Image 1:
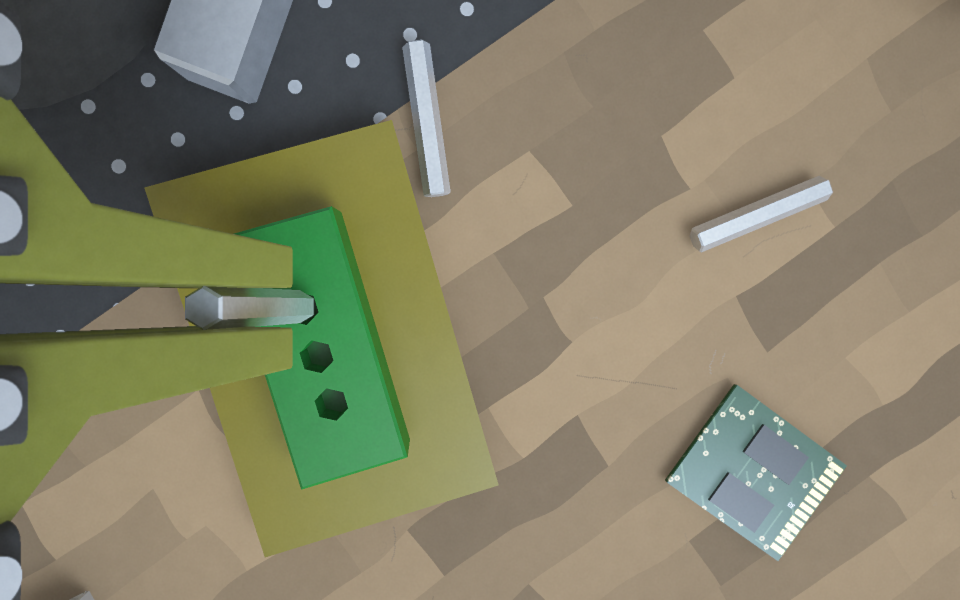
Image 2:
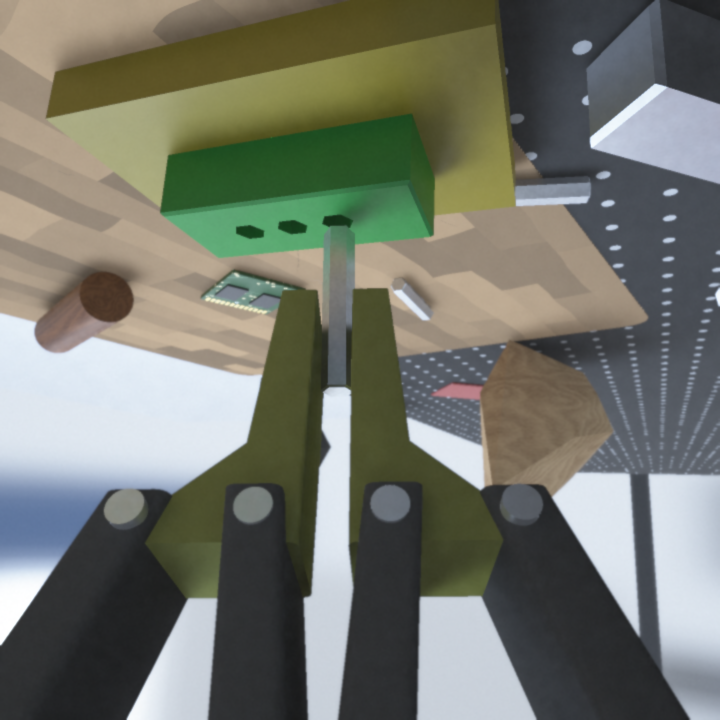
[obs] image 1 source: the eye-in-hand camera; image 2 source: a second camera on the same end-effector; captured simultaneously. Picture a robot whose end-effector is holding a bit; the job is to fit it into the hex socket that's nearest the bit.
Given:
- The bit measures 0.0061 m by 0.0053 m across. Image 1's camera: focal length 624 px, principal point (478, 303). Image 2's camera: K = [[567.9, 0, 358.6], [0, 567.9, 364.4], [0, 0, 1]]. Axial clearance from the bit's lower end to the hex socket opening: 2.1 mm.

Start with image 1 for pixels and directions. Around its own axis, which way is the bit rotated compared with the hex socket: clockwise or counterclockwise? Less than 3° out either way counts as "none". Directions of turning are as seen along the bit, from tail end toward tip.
clockwise
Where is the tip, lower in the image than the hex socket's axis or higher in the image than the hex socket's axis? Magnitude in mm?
0 mm
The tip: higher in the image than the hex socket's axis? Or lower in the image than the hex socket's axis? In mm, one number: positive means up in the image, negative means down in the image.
0
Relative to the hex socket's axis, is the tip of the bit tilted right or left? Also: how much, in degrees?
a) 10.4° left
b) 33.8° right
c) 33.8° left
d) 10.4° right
d
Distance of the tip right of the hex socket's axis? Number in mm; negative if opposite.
0
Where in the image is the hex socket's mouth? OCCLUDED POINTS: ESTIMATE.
(301, 308)
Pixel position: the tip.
(300, 306)
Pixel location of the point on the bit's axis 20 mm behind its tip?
(249, 307)
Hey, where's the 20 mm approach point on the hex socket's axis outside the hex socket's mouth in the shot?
(274, 316)
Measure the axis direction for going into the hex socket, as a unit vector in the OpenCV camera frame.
[-0.07, -0.06, 1.00]
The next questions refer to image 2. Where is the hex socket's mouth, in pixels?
(337, 222)
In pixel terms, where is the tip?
(339, 232)
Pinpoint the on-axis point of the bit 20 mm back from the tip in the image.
(338, 323)
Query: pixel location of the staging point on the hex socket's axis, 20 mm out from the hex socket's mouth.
(331, 319)
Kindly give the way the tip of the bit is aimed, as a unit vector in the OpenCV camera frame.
[-0.01, -0.91, 0.40]
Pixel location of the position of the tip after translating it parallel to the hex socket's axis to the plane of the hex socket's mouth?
(340, 222)
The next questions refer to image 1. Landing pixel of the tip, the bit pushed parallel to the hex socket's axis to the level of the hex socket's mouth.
(303, 305)
